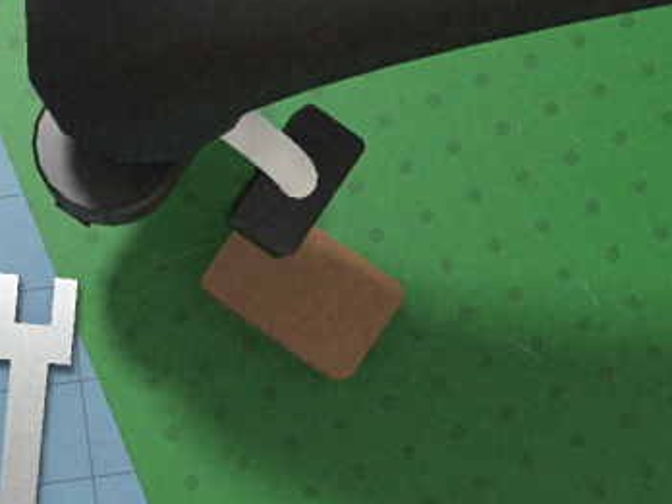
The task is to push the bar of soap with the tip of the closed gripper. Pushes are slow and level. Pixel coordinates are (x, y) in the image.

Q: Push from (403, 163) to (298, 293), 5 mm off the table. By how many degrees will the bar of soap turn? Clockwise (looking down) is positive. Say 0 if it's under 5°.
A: 0
